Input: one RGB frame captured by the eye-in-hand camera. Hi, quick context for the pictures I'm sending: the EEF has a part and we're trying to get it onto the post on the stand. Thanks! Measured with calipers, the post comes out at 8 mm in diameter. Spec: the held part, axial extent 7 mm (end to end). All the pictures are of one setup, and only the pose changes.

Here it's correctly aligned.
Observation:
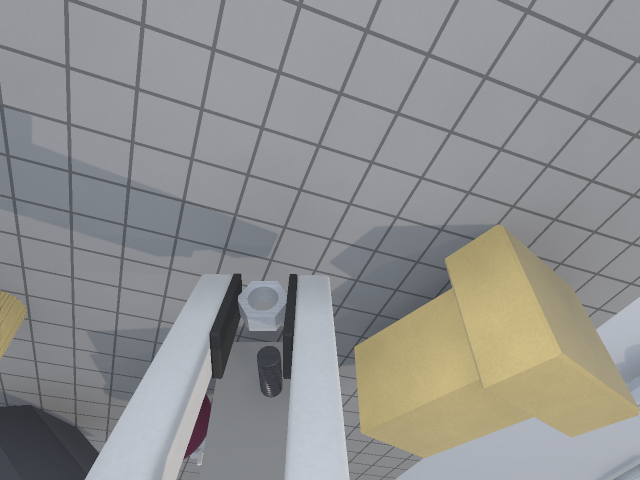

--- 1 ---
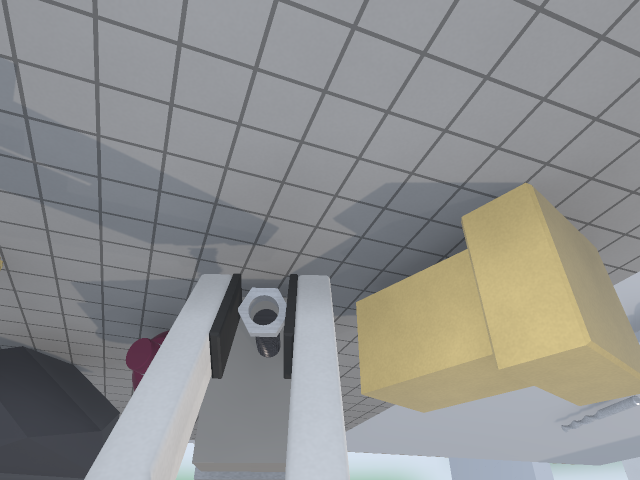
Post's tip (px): (265, 320)
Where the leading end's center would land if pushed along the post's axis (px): (265, 319)
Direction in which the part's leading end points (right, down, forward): [-0.06, 0.37, 0.93]

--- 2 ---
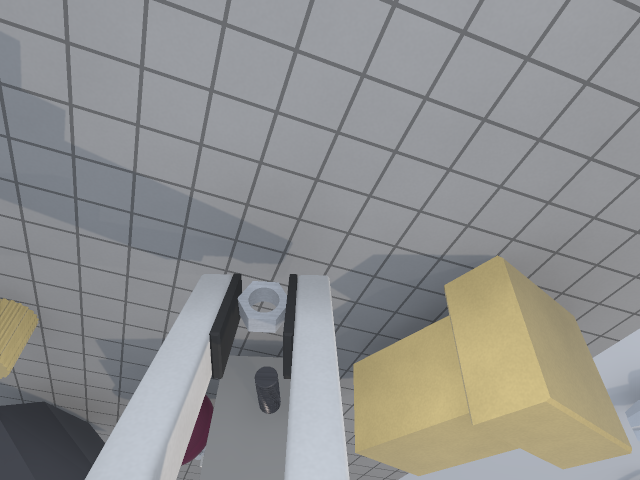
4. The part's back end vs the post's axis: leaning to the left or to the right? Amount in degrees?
5 degrees right
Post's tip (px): (266, 376)
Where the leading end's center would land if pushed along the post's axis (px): (270, 365)
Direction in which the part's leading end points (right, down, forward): [-0.11, 0.69, 0.72]

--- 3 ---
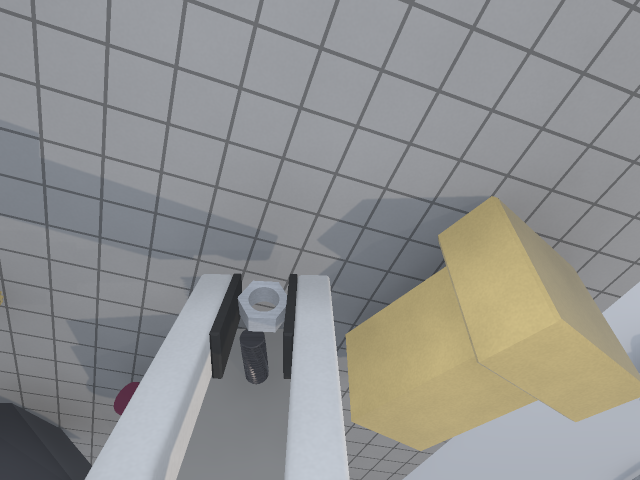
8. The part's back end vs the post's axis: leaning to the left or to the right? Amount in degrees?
4 degrees right
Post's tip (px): (252, 337)
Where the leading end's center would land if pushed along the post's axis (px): (266, 337)
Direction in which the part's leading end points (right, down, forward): [-0.10, 0.71, 0.70]

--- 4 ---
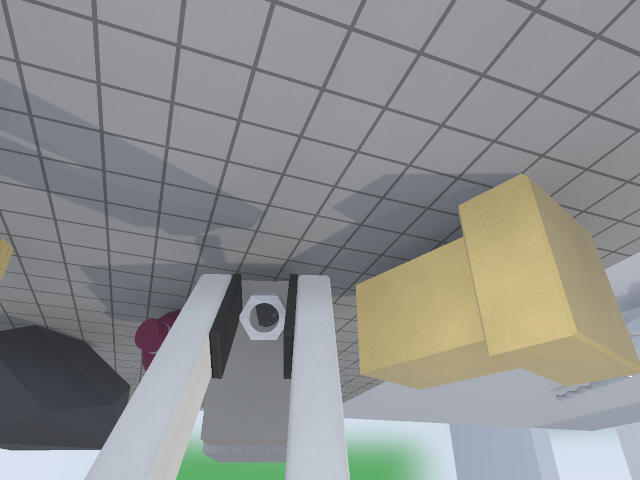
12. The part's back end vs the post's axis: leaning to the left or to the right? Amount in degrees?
6 degrees left
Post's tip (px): (267, 306)
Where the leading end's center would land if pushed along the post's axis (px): (266, 317)
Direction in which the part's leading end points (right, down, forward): [-0.04, -0.05, 1.00]

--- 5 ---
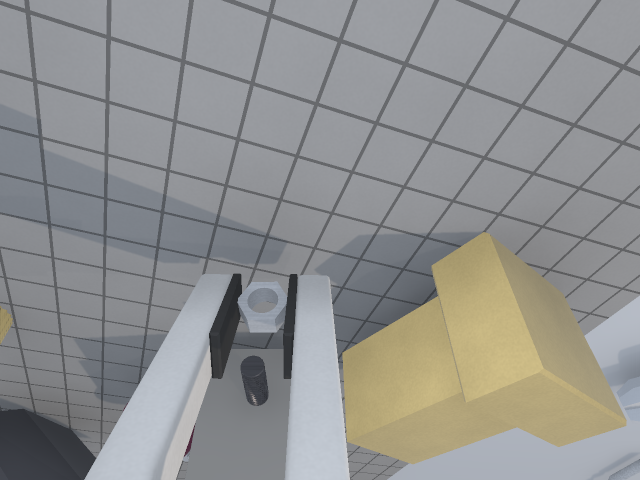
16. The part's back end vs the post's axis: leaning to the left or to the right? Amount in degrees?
2 degrees left
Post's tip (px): (252, 365)
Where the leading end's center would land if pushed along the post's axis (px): (270, 355)
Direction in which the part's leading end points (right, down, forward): [0.00, 0.68, 0.73]

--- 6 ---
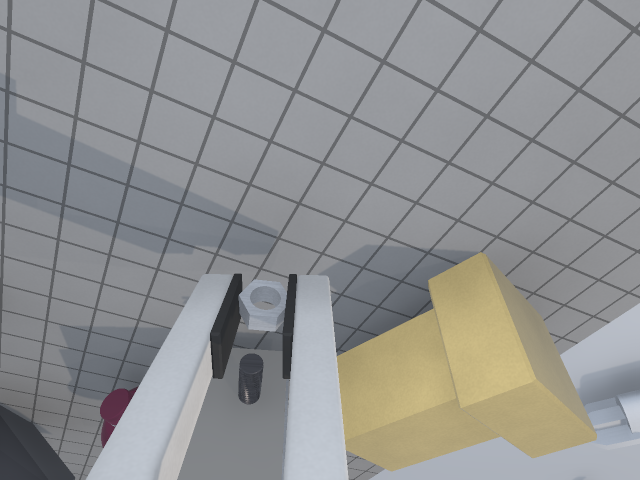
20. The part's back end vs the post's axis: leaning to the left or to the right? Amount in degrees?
2 degrees right
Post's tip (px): (251, 363)
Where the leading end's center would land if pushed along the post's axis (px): (258, 362)
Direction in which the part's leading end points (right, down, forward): [-0.17, 0.73, 0.66]
